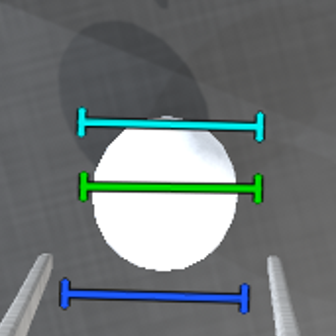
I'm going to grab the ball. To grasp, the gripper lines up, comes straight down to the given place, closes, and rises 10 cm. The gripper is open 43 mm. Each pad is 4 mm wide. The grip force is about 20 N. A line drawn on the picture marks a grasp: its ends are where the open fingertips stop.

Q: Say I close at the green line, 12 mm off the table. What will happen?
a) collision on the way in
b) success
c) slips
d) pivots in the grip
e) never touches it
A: b
